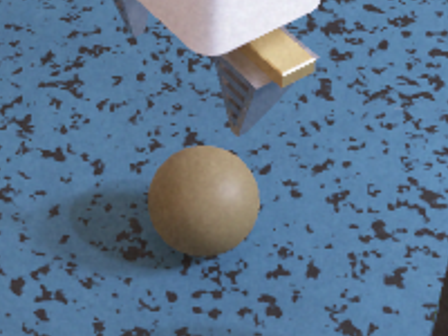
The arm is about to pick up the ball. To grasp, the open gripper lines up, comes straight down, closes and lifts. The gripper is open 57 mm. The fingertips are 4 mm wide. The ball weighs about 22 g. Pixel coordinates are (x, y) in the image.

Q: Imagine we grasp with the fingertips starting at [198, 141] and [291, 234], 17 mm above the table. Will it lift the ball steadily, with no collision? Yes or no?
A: No
